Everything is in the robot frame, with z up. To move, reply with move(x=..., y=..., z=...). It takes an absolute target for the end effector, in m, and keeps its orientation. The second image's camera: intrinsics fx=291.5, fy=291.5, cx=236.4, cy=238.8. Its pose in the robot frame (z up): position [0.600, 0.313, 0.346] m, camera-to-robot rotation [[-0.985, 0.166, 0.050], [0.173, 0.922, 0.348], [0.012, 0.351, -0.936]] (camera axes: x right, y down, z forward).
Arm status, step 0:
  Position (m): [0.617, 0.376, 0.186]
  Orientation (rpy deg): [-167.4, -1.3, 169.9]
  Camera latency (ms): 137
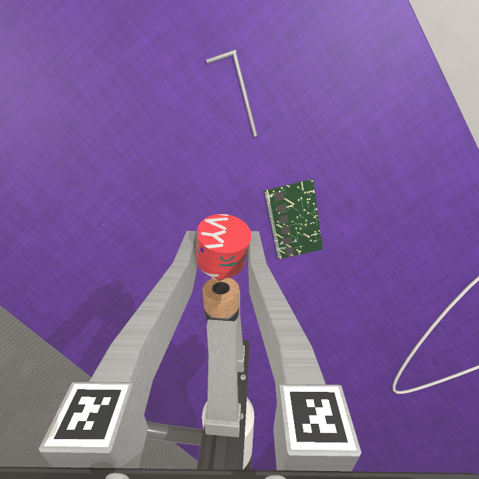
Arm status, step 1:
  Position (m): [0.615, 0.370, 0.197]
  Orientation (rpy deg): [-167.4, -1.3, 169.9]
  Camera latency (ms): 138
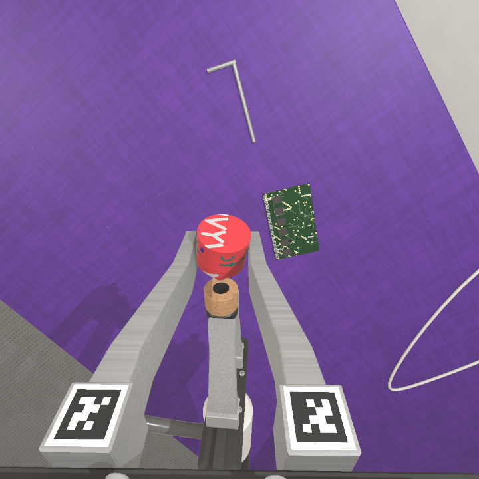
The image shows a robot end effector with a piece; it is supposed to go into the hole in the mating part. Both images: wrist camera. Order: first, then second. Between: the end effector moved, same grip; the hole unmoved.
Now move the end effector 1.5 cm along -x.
move(x=0.600, y=0.370, z=0.197)

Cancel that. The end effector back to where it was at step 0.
move(x=0.617, y=0.376, z=0.186)
